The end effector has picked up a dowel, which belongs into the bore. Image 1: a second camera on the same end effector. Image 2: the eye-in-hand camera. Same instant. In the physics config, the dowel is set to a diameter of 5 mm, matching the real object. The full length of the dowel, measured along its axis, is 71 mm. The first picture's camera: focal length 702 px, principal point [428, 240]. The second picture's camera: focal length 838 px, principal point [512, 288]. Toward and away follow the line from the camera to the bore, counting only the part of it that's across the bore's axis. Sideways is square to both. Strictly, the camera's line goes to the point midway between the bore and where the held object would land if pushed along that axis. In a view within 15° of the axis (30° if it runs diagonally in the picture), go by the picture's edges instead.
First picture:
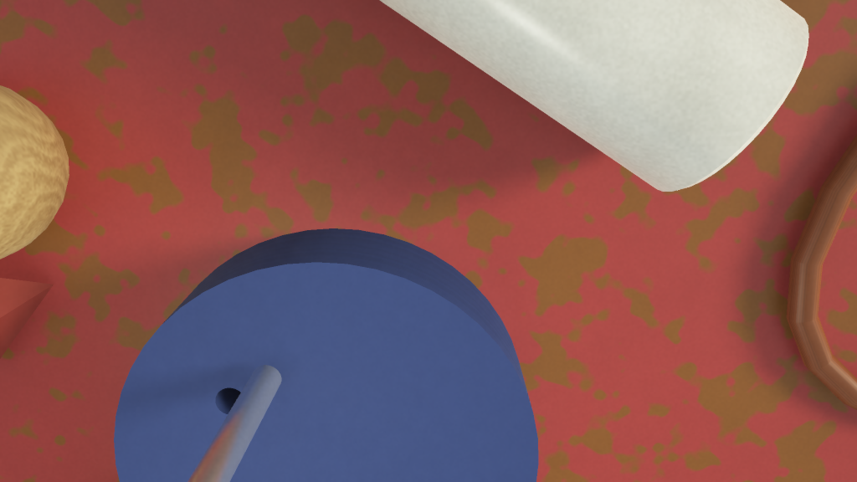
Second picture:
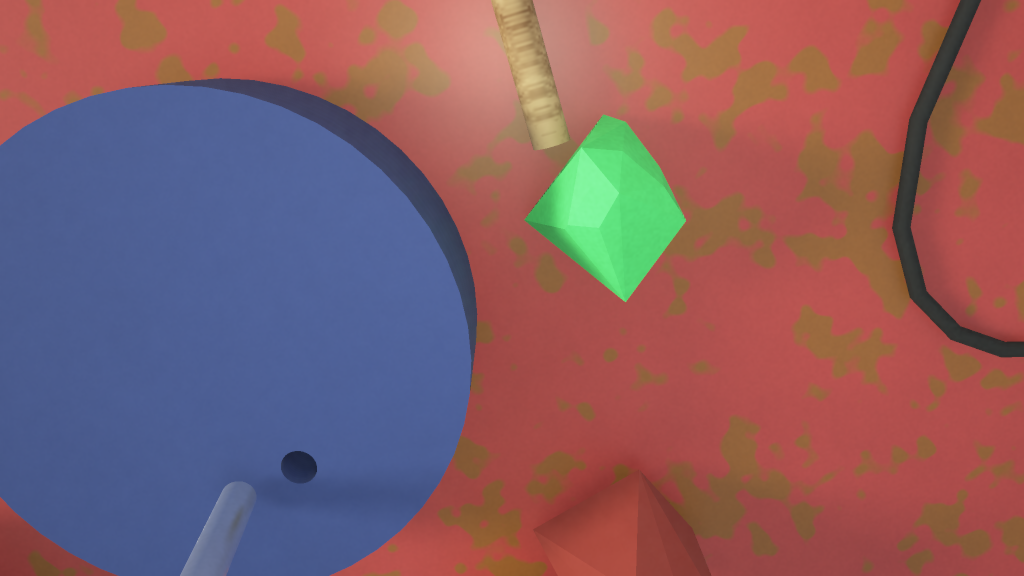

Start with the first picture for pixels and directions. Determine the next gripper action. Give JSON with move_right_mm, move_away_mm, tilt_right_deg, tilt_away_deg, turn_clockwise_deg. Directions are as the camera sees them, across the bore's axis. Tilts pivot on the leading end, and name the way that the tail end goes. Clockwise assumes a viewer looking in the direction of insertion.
{"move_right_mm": -3.8, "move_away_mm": 8.4, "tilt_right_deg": 2, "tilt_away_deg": -7, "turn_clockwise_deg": 0}
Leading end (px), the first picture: [267, 377]
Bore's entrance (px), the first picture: [230, 401]
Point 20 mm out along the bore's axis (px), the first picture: [193, 469]
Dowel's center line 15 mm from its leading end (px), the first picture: [236, 431]
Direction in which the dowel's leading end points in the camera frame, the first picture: [0.09, -0.36, 0.93]
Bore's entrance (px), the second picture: [298, 467]
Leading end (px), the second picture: [238, 497]
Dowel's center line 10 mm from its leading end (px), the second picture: [223, 531]
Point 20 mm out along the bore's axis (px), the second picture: [259, 546]
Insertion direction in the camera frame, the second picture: [0.00, -0.28, 0.96]
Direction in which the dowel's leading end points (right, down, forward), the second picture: [-0.11, -0.22, 0.97]
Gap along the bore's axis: 0.21 cm
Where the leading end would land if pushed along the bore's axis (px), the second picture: [243, 489]
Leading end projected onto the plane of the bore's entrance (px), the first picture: [269, 372]
